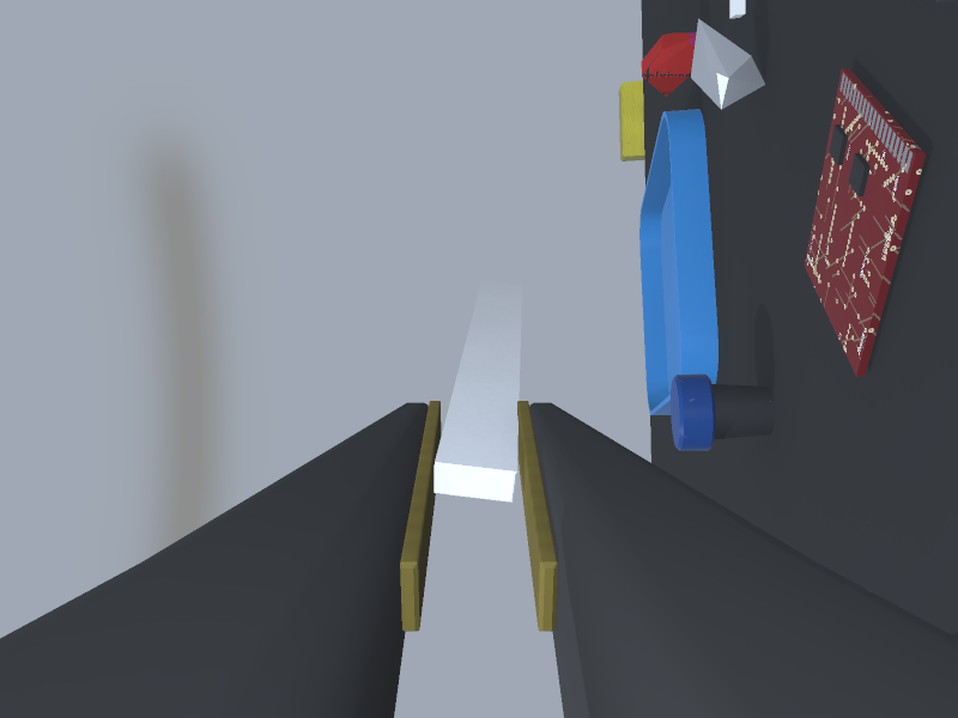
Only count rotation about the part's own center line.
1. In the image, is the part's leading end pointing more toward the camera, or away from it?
Away

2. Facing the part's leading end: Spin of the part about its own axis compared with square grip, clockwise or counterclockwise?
Counterclockwise

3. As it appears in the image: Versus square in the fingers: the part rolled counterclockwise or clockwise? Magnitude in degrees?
6° clockwise
